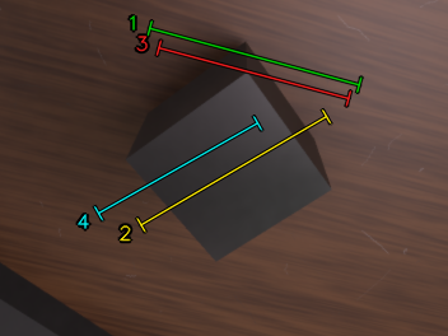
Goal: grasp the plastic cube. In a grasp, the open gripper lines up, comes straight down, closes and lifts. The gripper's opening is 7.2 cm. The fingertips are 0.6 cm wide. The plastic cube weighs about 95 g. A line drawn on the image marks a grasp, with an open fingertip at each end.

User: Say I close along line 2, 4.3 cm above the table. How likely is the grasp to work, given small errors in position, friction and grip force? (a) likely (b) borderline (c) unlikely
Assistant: a
